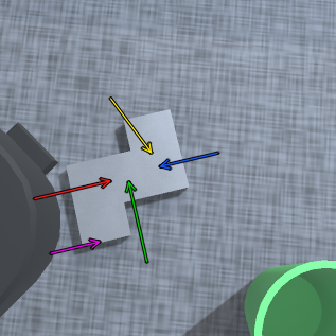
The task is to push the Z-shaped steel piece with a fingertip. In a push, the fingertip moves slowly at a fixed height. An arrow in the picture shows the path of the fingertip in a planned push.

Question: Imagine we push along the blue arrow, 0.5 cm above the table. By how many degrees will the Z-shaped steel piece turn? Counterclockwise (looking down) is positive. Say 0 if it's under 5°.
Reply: 0
